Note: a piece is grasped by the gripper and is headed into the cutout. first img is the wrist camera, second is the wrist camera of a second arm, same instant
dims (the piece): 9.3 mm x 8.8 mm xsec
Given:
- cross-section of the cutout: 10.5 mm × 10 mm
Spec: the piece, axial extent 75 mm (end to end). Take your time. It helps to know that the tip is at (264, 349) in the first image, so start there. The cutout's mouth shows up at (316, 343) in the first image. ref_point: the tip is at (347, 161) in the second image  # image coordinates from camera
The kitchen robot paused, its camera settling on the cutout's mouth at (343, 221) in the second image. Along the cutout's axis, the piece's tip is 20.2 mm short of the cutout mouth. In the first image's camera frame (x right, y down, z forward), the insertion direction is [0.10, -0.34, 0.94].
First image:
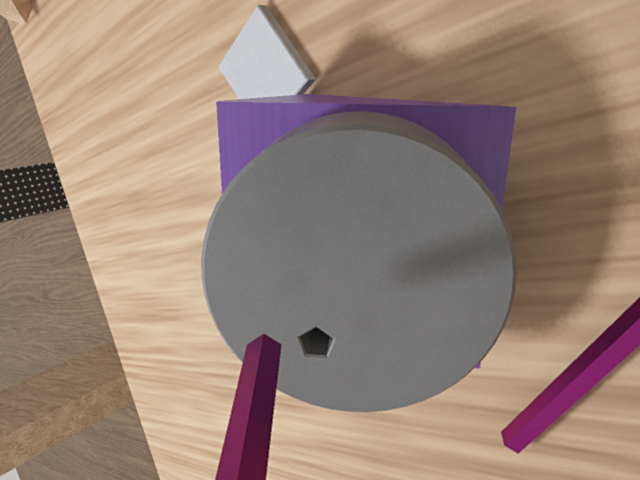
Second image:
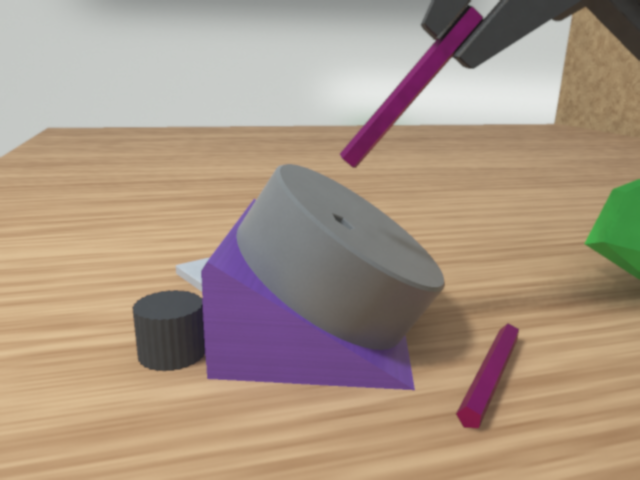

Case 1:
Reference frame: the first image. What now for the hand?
Swing the piece's tail end 6 degrees to the left, pivoting on its tip. Shift the piece 13.9 mm to the right and 6.6 mm away from the viewer. Then push it straight in.
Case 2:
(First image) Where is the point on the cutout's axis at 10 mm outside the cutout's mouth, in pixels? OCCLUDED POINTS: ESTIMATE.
(312, 361)
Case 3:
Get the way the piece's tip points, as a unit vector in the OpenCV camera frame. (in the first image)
[-0.01, -0.35, 0.94]
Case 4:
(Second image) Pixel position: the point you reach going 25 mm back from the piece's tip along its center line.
(387, 115)
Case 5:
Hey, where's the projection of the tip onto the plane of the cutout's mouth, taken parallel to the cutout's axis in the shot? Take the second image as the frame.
(321, 200)
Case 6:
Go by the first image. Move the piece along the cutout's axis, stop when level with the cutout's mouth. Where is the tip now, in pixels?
(277, 313)
